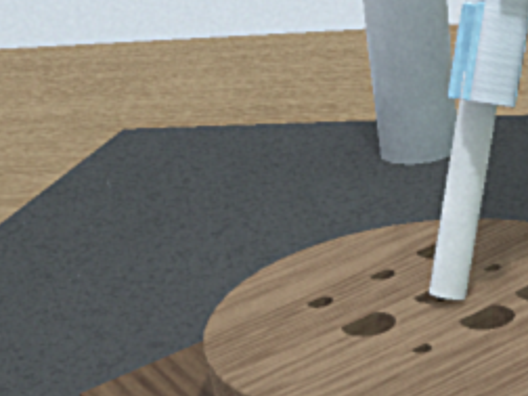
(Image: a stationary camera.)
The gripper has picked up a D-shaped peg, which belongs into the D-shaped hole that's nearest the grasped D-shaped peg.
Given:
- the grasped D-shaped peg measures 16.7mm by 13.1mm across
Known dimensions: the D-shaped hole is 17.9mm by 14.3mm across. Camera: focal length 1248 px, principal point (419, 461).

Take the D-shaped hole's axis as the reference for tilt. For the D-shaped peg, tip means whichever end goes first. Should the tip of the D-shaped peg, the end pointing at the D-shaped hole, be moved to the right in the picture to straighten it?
Yes
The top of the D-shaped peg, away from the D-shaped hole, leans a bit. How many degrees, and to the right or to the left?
15° to the right
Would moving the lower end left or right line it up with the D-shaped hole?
left
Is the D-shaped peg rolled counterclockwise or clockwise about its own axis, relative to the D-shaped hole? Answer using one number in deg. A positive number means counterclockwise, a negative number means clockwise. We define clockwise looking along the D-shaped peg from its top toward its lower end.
-24
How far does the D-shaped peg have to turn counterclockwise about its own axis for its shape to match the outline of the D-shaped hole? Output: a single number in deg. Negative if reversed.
24
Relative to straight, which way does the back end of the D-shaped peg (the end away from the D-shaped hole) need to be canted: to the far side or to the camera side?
Camera side
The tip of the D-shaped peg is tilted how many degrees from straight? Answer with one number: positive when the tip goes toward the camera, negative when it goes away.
+16°
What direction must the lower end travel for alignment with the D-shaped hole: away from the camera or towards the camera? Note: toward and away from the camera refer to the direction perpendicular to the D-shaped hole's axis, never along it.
away
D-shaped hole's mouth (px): (432, 294)
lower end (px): (447, 295)
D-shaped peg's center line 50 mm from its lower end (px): (465, 185)
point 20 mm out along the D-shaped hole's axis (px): (427, 255)
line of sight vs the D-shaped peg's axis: 81°
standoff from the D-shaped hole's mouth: 3.2 mm
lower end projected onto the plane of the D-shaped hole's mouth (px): (447, 301)
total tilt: 22°
